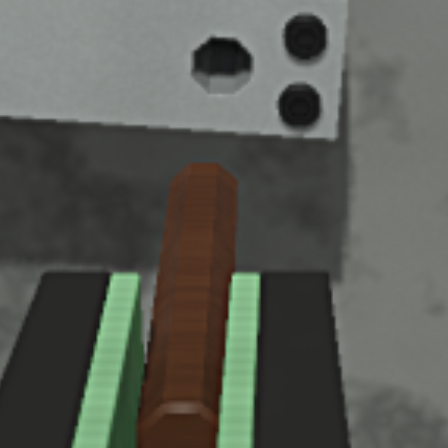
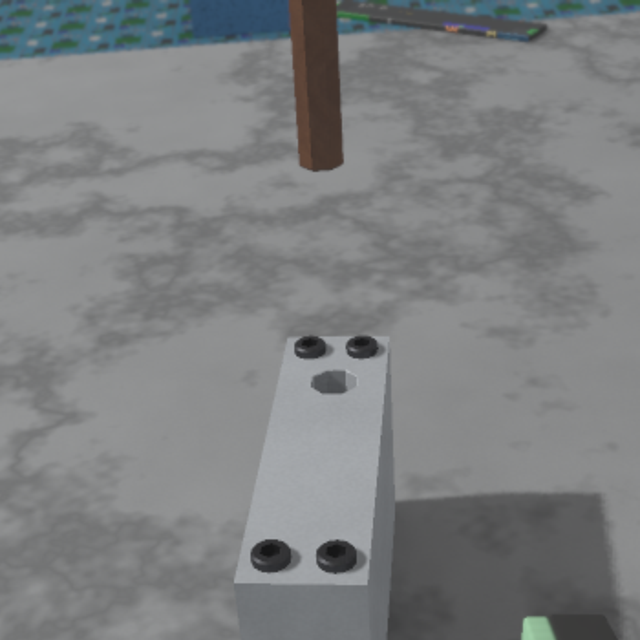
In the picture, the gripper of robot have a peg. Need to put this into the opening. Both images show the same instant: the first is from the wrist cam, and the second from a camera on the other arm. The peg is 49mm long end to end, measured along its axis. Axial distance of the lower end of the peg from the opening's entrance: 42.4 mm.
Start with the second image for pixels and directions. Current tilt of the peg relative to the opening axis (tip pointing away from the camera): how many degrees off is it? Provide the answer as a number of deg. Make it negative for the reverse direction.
-1
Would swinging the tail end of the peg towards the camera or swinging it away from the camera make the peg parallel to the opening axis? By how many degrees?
1 degree towards
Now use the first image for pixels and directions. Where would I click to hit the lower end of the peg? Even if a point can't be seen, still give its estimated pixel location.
(204, 191)
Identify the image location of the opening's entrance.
(222, 67)
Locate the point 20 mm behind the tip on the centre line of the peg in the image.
(197, 274)
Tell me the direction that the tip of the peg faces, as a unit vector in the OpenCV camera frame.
[-0.06, -0.32, 0.94]
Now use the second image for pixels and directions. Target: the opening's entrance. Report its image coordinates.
(334, 381)
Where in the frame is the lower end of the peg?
(321, 164)
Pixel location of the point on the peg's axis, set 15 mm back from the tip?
(316, 74)
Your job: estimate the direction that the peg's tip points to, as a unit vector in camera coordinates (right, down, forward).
[0.05, 0.84, 0.55]
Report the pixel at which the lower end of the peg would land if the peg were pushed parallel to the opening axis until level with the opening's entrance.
(335, 381)
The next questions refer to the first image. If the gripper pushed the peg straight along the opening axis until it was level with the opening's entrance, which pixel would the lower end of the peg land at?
(221, 68)
